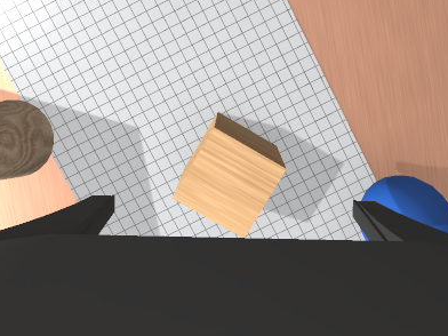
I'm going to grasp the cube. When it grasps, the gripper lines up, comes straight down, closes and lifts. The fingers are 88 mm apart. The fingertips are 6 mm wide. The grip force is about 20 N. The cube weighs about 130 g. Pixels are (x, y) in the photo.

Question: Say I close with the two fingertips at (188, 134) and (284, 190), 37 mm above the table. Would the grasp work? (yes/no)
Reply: yes
